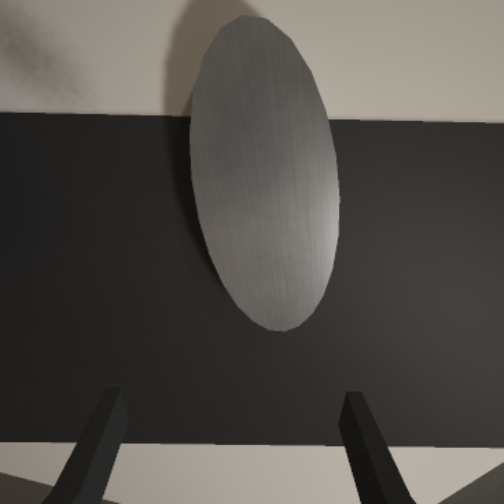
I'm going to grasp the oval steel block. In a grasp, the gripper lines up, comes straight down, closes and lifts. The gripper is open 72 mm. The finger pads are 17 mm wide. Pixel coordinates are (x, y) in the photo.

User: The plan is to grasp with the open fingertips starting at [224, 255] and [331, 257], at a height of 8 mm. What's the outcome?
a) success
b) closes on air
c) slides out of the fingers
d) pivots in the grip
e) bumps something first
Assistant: e
